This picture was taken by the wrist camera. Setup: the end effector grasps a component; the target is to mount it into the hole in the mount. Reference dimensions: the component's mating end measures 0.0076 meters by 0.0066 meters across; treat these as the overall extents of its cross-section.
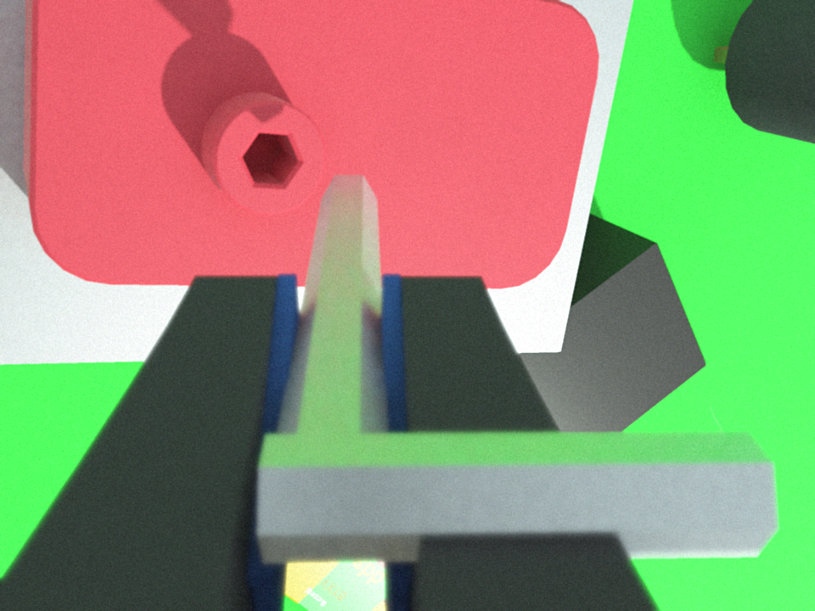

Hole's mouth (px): (271, 159)
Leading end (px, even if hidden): (349, 197)
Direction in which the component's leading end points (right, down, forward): [-0.04, -0.35, 0.93]
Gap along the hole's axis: 12.1 mm
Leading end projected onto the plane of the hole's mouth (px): (322, 178)
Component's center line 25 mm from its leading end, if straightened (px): (423, 248)
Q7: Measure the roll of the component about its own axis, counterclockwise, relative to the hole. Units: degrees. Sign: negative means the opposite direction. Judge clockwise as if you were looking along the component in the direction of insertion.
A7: 8
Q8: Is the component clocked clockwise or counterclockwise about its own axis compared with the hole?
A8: Counterclockwise
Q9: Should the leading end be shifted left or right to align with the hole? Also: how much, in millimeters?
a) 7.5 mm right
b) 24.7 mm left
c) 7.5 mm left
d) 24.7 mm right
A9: c
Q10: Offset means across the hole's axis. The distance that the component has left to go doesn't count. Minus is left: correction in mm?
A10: -7.5 mm
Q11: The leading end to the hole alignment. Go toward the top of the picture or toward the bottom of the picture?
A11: Up
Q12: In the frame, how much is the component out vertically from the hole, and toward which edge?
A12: 3.5 mm, toward the bottom edge
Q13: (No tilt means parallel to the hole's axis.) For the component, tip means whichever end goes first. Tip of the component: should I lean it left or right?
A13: Left.
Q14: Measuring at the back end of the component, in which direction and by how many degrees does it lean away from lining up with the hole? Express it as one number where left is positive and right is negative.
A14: +21°
